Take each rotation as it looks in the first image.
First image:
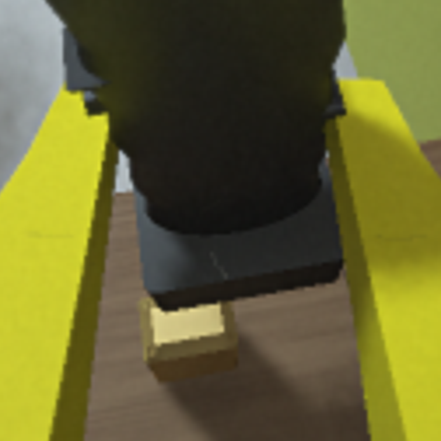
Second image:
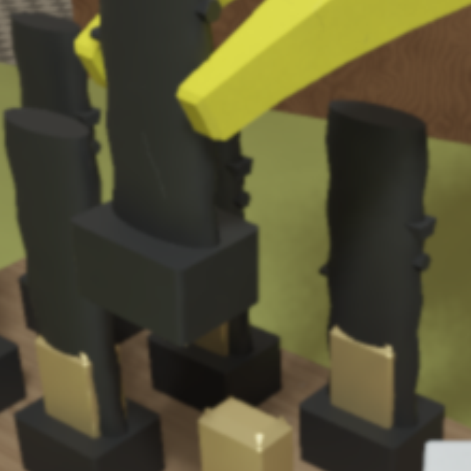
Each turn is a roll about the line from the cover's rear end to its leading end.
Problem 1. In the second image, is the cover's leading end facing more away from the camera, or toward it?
Away

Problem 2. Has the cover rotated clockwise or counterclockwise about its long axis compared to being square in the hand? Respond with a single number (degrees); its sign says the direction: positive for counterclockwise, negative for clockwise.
+9

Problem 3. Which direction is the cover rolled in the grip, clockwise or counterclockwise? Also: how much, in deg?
Counterclockwise, 9°
